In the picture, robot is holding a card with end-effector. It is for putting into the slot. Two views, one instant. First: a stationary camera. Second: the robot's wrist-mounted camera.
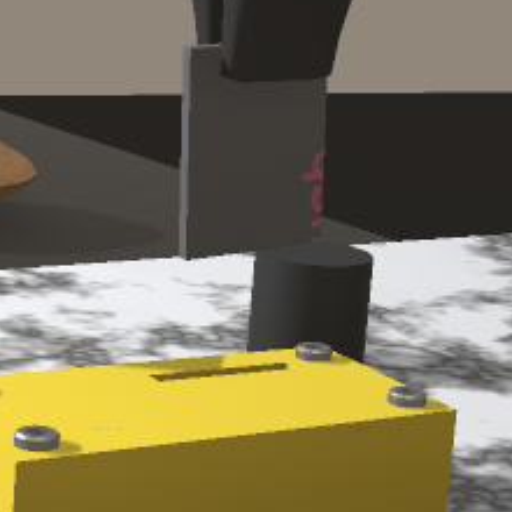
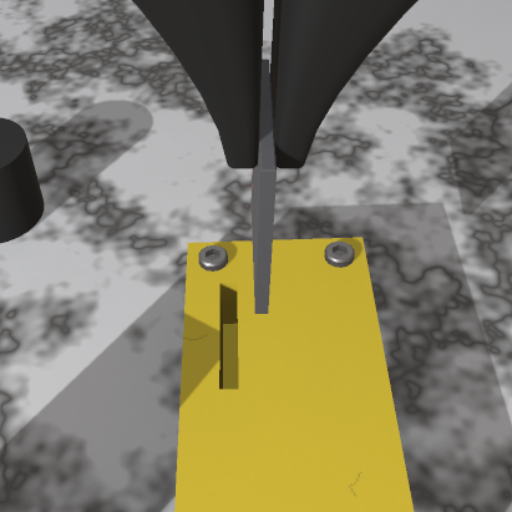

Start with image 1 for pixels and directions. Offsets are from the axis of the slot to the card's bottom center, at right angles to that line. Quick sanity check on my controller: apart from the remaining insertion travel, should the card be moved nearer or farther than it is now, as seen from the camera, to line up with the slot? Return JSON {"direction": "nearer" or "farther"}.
{"direction": "farther"}
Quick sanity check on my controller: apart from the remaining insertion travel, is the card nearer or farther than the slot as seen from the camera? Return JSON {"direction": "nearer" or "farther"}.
{"direction": "nearer"}
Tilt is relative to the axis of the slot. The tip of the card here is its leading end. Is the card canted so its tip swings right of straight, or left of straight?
Right
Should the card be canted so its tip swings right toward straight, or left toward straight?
Left
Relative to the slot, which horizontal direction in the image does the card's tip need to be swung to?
Left
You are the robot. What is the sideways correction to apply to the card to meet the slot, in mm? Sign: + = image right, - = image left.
-3 mm
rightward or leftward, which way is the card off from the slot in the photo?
rightward
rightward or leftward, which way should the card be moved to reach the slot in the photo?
leftward
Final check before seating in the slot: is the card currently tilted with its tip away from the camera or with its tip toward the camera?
It is tilted with its tip 4° away from the camera.
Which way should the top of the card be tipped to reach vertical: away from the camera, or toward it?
away
